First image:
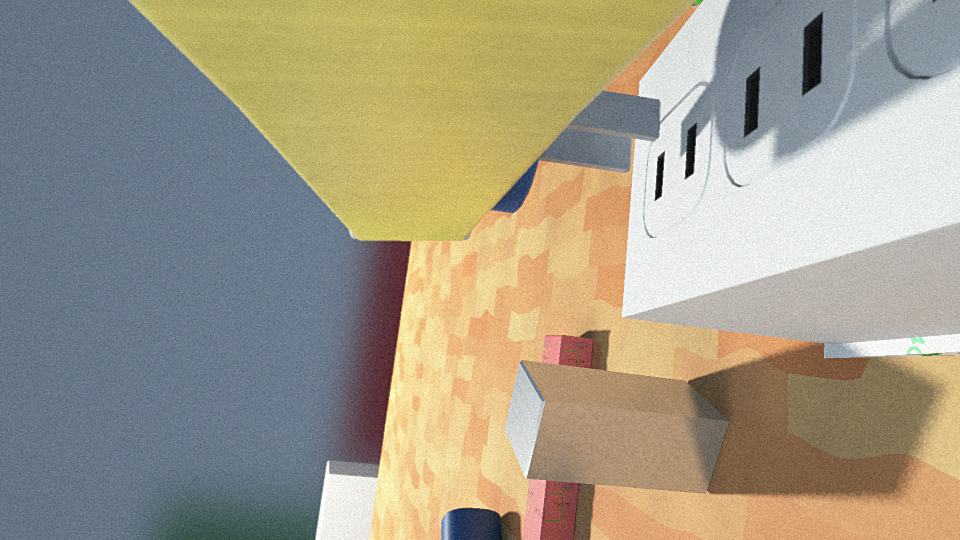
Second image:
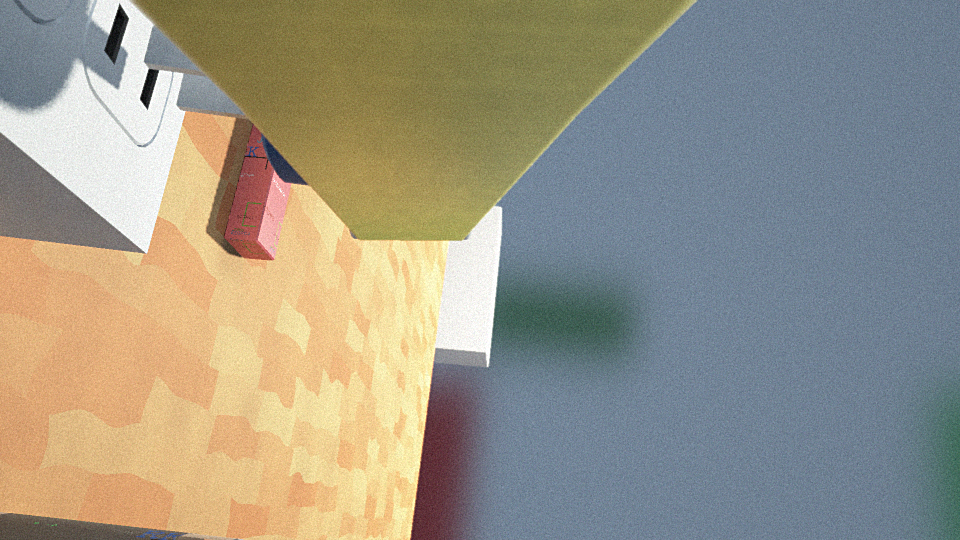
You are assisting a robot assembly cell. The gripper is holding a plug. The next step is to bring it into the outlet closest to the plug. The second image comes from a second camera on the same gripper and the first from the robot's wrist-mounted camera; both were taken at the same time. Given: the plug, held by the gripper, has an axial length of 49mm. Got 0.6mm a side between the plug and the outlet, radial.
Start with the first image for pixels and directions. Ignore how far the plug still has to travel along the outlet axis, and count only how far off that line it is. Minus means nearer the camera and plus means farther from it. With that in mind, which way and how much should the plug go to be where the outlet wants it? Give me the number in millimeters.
+1.5 mm

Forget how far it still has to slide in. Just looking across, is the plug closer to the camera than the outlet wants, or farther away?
closer

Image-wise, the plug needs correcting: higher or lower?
Lower
